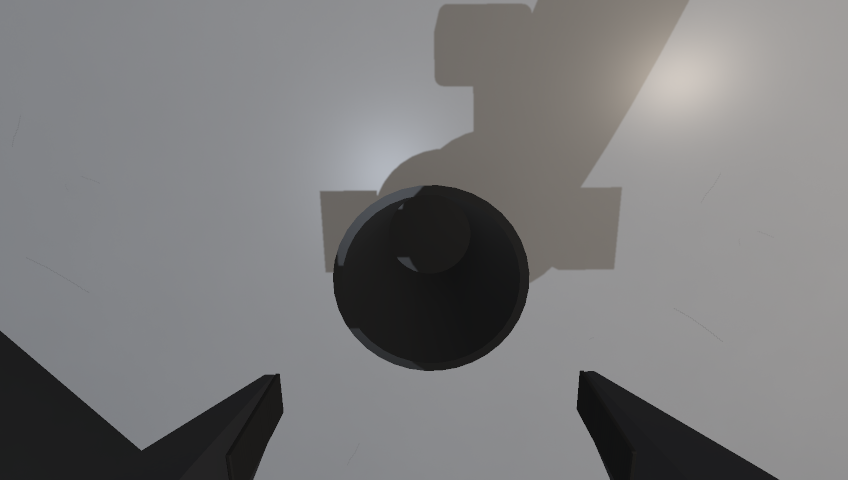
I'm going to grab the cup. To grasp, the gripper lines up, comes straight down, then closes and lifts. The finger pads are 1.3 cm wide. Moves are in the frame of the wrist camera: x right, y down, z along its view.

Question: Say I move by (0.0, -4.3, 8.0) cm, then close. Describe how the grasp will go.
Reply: It's held firmly, and lifts cleanly.

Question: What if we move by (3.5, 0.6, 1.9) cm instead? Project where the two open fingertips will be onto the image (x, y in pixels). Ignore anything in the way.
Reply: (405, 390) and (662, 388)
